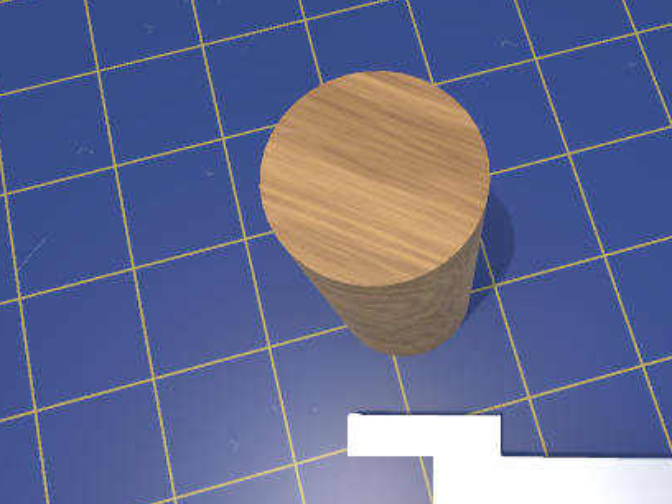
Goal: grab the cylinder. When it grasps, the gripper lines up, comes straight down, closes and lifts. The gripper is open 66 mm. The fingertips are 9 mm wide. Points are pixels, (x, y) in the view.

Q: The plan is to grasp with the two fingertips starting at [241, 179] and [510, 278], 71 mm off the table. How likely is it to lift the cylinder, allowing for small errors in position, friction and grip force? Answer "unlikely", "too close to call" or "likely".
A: likely
